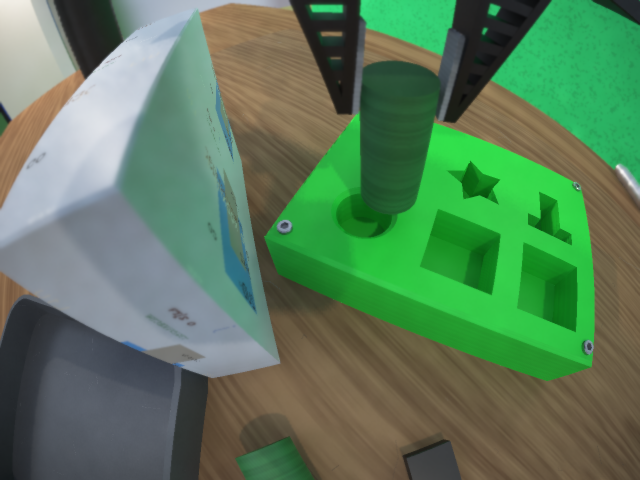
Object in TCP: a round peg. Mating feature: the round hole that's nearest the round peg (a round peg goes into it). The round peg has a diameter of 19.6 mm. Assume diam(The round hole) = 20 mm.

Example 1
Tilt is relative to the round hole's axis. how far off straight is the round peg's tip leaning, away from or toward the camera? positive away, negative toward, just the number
+3°
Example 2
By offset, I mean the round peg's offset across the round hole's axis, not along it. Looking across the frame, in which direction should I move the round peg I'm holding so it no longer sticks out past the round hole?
To the left.
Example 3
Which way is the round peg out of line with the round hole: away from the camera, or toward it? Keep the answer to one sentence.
It is out of line away from the camera.
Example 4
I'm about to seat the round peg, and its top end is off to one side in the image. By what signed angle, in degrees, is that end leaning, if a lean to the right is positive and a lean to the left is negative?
-3°
